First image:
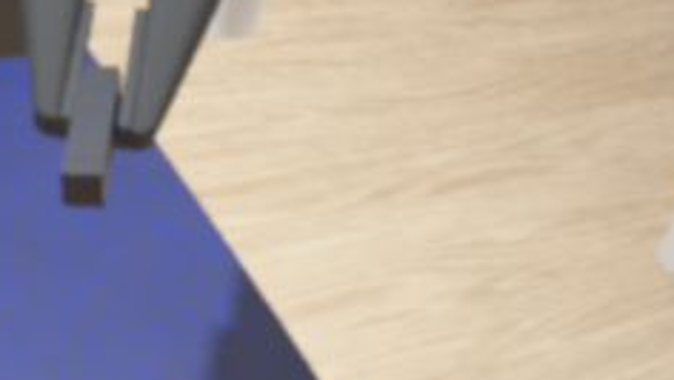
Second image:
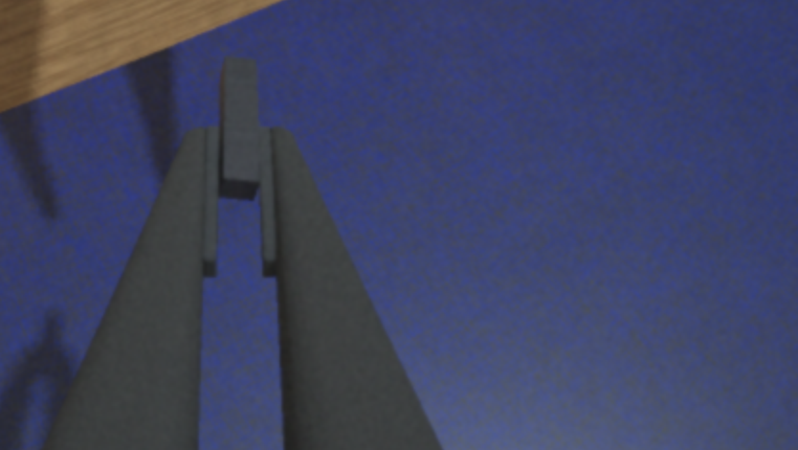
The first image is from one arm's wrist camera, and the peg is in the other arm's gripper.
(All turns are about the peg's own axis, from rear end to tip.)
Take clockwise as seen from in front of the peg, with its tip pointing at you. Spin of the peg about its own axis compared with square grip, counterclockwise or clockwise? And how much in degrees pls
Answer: 10° counterclockwise
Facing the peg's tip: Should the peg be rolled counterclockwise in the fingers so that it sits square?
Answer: no
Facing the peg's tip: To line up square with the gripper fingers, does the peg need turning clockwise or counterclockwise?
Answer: clockwise
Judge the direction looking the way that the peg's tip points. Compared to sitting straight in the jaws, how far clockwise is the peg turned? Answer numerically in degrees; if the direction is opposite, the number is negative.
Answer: 10
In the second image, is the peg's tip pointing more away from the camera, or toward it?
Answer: away
